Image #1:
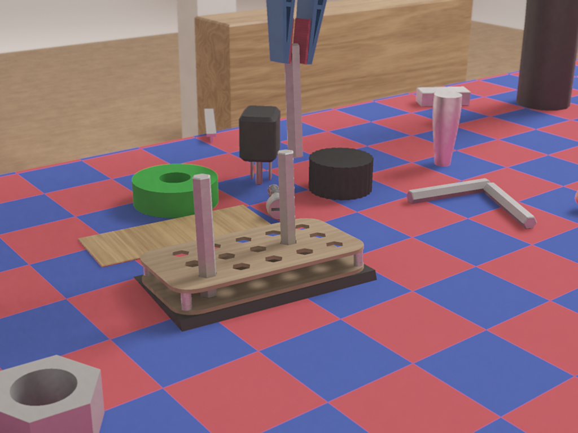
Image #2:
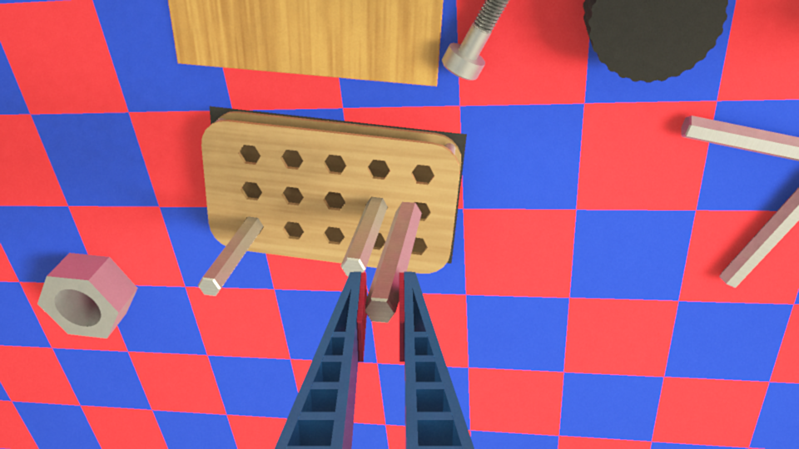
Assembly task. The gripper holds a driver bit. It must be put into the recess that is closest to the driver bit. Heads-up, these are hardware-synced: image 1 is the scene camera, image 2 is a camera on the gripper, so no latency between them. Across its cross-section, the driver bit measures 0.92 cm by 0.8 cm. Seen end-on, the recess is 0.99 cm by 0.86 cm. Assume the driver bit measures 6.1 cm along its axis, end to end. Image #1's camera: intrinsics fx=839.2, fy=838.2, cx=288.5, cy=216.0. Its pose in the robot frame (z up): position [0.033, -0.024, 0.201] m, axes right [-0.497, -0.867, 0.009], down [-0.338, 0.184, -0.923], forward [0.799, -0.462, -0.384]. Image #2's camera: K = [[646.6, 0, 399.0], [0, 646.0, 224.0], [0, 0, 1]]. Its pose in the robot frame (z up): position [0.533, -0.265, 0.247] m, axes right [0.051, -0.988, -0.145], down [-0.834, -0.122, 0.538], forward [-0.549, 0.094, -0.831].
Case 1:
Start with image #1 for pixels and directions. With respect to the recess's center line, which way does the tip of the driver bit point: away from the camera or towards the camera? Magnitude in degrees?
0°

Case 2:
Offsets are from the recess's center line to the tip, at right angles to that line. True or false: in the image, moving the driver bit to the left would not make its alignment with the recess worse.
False

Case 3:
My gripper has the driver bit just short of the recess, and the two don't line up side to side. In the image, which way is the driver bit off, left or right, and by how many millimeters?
Left, 2 mm

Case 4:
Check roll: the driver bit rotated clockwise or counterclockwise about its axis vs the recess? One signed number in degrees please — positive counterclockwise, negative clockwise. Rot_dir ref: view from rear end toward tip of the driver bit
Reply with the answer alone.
4

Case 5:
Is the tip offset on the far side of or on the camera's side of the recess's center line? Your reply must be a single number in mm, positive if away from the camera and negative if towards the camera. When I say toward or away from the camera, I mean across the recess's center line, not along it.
3

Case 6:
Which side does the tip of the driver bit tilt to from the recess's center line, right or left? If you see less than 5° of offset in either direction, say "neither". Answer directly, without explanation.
neither
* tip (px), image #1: (295, 156)
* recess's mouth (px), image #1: (301, 226)
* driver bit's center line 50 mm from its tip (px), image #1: (292, 65)
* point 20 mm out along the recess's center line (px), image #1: (300, 192)
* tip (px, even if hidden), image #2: (408, 211)
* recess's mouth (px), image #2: (422, 174)
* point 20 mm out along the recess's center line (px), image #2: (417, 195)
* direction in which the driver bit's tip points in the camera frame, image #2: [0.14, -0.46, 0.88]
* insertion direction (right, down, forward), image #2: [0.14, -0.47, 0.87]
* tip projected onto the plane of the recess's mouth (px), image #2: (421, 166)
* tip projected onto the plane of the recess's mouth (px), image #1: (297, 225)

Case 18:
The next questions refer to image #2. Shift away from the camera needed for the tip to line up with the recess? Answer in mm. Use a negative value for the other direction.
3
